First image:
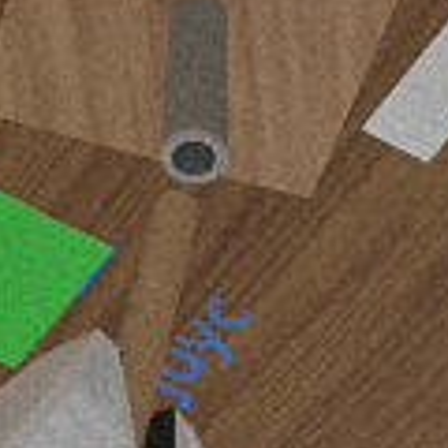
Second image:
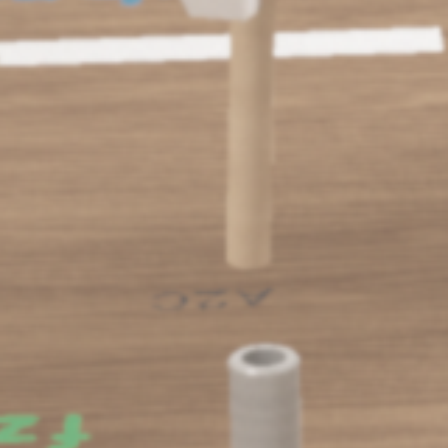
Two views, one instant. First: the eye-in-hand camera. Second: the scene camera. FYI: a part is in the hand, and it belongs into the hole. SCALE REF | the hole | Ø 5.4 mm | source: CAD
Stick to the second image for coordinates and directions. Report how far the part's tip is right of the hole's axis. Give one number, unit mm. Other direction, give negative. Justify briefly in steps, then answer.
Tip at x=248, y=258, hole at x=263, y=357
Gap along the axis ≈ 13.5 mm
Pushed straight in, it lands at x=251, y=368
Its miss has a component of 13.0 px left
Scale that way ≈ 8.66 px/mm
Offset = 13.0 / 8.66 = 1.5 mm
Answer: -1.5

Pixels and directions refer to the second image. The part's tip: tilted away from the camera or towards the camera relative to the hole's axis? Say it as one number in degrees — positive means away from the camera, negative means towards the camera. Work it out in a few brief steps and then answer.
If it were straight, the part would be seen about 68° from end-on
It's seen about 62° from end-on
Its tail end leans 68 - 62 = 6° towards the camera, so its tip points away from the camera
Answer: 6

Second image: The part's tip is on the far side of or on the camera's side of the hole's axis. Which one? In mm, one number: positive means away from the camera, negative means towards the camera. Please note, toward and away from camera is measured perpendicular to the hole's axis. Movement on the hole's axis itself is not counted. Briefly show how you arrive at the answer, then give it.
The second image: tip at x=248, y=258, hole at x=263, y=357
The first image: tip at x=176, y=207, hole at x=193, y=158
Let g be the gap along the axis, d the offset away from the second image's camera, and s the offset to the right in the second image
s ≈ -1.5 mm
In the second image it looks 11.2 mm out along the axis: 0.92 g + 0.4 d = 11.2
In the first image it looks -1.8 mm across the axis (right is positive): 0.86 d - 0.51 s = -1.8
Solving: g = 13.5 mm, d = -3.0 mm
Answer: -3.0

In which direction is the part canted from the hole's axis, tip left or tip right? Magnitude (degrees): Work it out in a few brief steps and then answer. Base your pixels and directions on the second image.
Tip at x=248, y=258
20 mm back along its center line: x=251, y=96
If it were straight, that would be at x=243, y=89
The difference has a component of 7.9 px right
At about 9.08 px/mm, that's 7.9 / 9.08 = 0.9 mm
Its tail end leans asin(0.9 / 20) = 3° that way, so its tip points left
Answer: 3° left
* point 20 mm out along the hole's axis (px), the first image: x=190, y=263
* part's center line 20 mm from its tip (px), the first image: x=148, y=320
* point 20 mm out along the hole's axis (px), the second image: x=259, y=194
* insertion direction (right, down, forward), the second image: [0.04, 0.88, 0.48]
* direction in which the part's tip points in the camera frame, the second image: [0.00, 0.82, 0.57]
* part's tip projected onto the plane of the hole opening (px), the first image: x=179, y=139
